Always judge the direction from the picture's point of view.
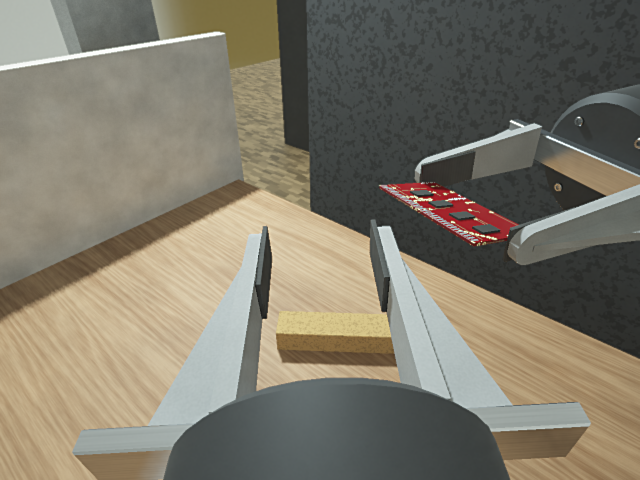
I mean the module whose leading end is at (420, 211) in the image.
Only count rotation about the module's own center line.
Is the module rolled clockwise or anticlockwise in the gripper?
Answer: Anticlockwise

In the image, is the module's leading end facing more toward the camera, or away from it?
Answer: Toward

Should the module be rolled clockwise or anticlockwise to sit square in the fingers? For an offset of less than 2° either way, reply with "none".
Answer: Clockwise
